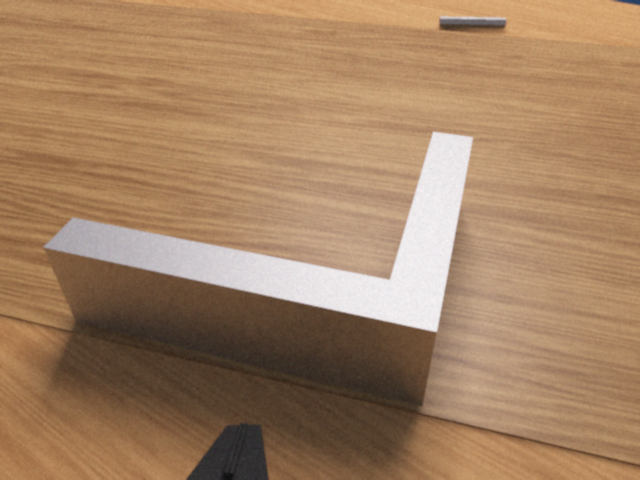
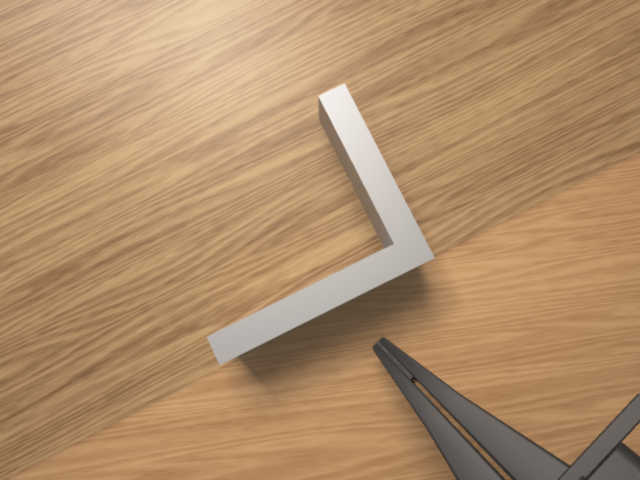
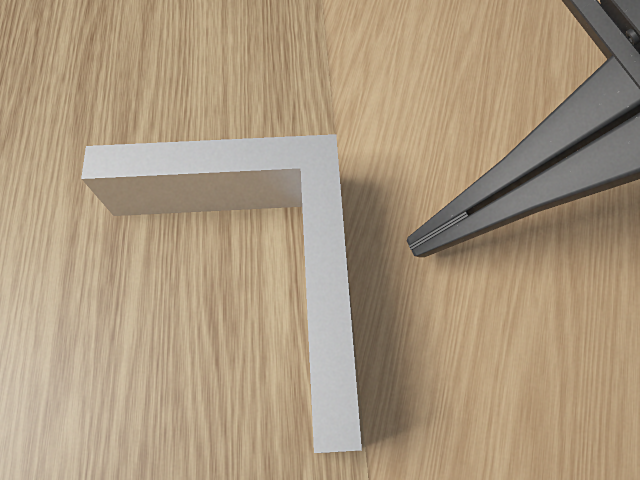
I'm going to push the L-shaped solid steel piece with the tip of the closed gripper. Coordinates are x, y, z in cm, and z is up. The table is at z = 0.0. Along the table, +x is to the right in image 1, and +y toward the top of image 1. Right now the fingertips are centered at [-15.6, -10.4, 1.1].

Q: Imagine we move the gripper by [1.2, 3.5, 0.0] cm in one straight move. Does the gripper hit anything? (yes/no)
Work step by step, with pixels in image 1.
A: Path of the gripper's tip: [244, 437] to [297, 327]
Height above the table: 1.1 cm to 1.1 cm
After 2.7 cm, a finger hits the L-shaped solid steel piece at [295, 345].
Answer: yes
